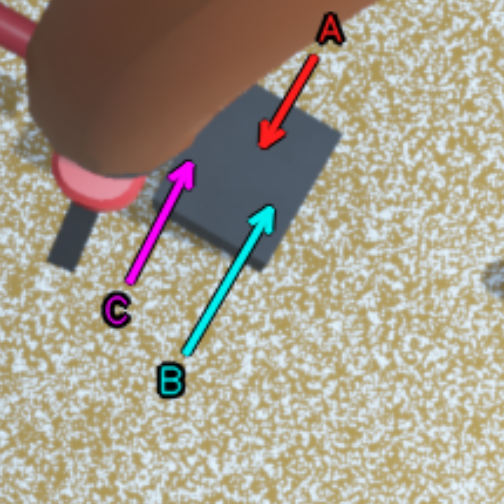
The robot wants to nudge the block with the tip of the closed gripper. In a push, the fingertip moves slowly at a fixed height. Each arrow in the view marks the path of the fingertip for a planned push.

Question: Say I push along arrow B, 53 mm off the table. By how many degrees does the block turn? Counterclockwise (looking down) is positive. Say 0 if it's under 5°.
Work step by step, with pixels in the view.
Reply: The push goes from (186, 352) to (269, 209).
In the view, it goes mostly up.
The center of mass is at (245, 173). Projected to the push's height, it's at (247, 167).
The push's line passes right of the center of mass.
Pushing up, right of the center of mass, turns it counterclockwise.
Answer: 19
